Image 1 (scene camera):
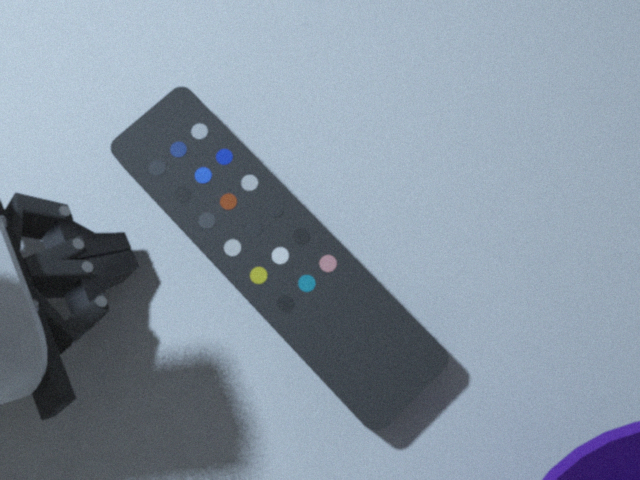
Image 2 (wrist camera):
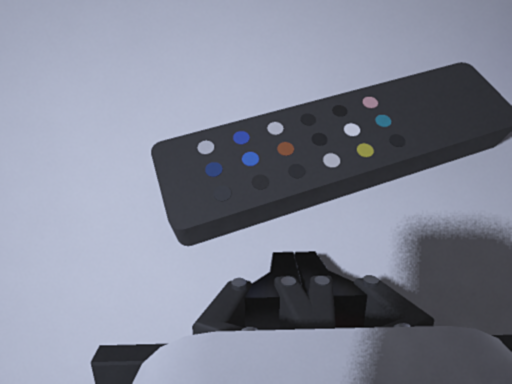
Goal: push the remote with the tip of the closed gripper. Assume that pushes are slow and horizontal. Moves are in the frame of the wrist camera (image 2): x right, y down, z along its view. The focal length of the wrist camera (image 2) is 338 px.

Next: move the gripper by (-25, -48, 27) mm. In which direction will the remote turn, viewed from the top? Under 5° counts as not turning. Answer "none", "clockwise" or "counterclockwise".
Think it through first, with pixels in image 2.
The push goes from (293, 271) to (233, 154).
In image 2, it goes mostly up.
The center of mass is at (339, 144).
The push's line passes left of the center of mass.
Pushing up, left of the center of mass, turns it clockwise.
Answer: clockwise

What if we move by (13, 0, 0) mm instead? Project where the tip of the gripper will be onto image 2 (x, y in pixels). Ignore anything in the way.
(326, 271)
